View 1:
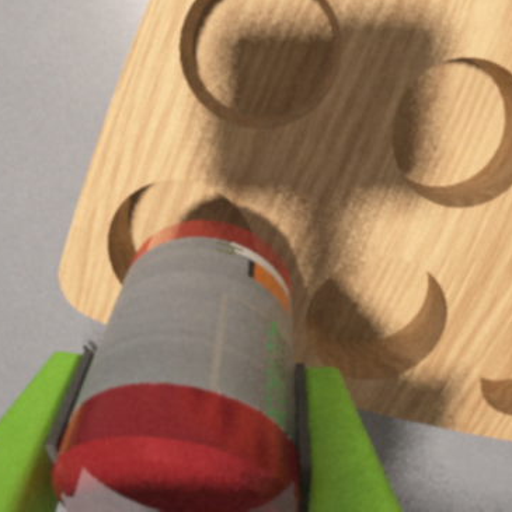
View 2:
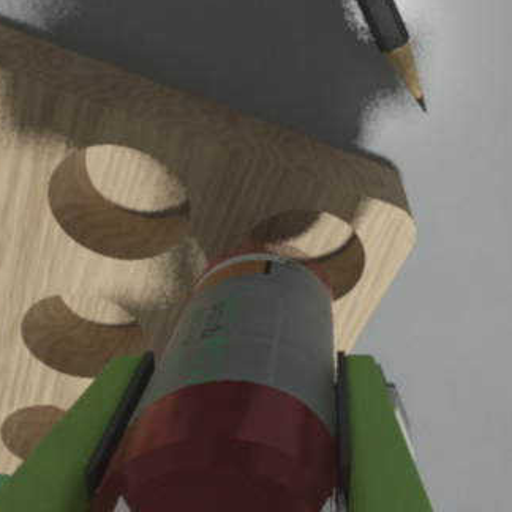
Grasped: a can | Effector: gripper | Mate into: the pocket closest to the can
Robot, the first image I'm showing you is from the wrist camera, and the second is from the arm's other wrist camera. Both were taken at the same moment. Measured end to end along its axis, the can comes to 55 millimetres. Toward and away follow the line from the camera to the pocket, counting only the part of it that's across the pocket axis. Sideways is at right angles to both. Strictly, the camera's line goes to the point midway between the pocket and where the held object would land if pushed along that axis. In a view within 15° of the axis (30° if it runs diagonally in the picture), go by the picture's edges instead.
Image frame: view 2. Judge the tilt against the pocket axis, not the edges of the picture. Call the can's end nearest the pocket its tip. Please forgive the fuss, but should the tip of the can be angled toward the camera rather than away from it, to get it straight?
Yes
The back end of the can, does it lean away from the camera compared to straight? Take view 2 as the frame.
No
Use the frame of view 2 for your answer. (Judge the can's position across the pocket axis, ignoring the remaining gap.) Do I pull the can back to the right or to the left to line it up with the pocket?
right
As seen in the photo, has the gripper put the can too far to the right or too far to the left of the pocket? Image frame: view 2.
It has put it too far to the left.
